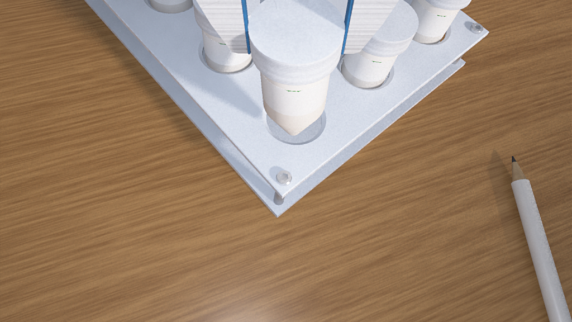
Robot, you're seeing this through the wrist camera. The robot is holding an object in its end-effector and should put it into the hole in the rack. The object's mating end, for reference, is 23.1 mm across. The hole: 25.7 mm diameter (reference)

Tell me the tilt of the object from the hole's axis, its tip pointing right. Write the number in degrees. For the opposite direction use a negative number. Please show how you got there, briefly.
Tip at (293, 129)
50 mm back along its center line: (295, 44)
If it were straight, that would be at (312, 45)
The difference has a component of 16.2 px left
At about 3.29 px/mm, that's 16.2 / 3.29 = 4.9 mm
Its upper end leans asin(4.9 / 50) = 6° that way, so its tip points right
=> 6
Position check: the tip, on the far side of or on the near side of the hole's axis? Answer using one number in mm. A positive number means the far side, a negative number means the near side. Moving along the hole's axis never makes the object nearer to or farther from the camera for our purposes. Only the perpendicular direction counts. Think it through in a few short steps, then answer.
Tip at (293, 129), hole at (294, 116)
Gap along the axis ≈ 9.0 mm
Pushed straight in, it lands at (290, 140)
Its miss has a component of 23.7 px to the near side
Scale that way ≈ 1.91 px/mm
Offset = 23.7 / 1.91 = 12.4 mm
=> -12.4
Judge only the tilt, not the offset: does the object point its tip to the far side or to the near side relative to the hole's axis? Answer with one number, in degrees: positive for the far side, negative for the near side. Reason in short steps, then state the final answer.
If it were straight, the object would be seen about 32° from end-on
It's seen about 31° from end-on
Its upper end leans 32 - 31 = 1° to the near side, so its tip points to the far side
=> 1
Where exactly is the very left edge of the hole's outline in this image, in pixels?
(266, 110)
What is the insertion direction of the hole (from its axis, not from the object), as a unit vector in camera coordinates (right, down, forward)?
[-0.10, 0.44, 0.89]
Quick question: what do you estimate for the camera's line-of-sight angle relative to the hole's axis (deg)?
34°
